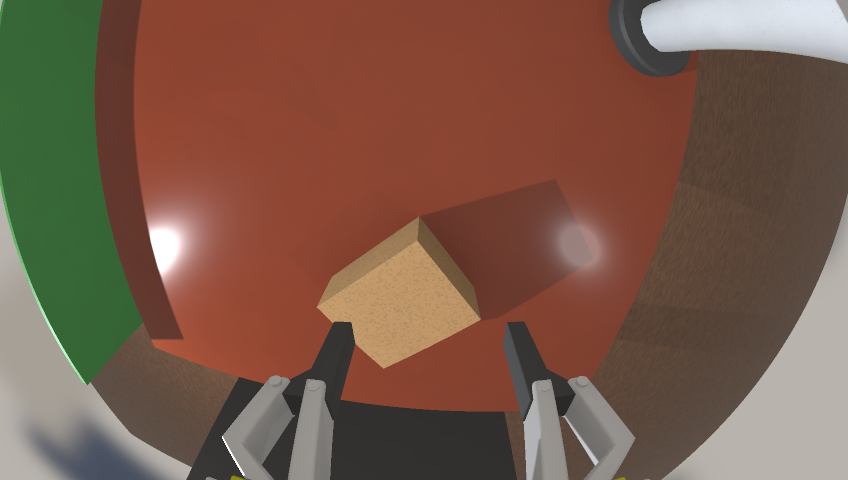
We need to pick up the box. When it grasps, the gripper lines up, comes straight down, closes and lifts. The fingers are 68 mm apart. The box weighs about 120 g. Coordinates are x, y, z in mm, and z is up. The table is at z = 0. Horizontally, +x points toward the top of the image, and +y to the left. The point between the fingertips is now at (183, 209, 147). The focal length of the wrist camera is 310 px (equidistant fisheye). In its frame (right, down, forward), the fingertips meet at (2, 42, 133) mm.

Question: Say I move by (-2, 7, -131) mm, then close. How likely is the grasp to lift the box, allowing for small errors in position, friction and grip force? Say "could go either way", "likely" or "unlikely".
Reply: unlikely

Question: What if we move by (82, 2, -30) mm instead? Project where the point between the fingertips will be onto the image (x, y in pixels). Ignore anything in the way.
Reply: (426, 132)

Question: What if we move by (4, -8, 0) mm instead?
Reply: (447, 329)
